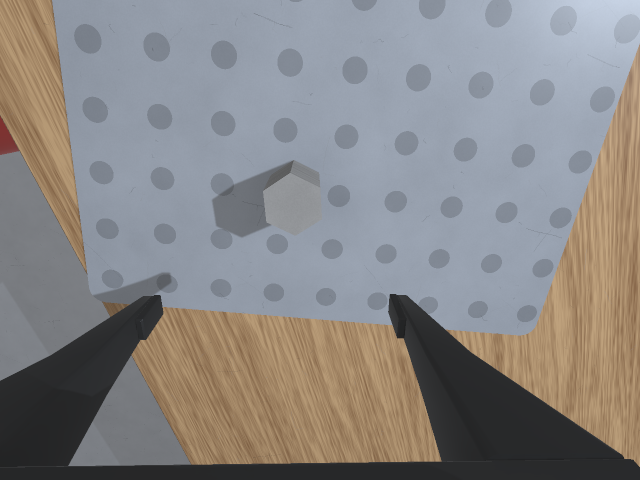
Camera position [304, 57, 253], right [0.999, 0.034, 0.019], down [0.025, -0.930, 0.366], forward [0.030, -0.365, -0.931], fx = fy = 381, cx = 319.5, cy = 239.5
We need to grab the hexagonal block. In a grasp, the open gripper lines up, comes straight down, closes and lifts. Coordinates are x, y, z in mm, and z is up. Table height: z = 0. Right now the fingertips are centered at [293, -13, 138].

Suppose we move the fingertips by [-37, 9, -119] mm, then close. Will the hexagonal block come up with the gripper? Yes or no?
No

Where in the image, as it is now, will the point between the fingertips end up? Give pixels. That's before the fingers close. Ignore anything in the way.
[233, 190]

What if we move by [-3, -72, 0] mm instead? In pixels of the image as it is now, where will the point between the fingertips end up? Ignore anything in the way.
[270, 453]

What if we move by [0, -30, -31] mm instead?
[282, 325]

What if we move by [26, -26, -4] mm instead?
[345, 358]

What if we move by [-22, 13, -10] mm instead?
[216, 257]

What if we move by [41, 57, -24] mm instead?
[397, 131]

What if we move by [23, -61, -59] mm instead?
[327, 344]

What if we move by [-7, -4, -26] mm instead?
[264, 279]

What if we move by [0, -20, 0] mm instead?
[276, 351]
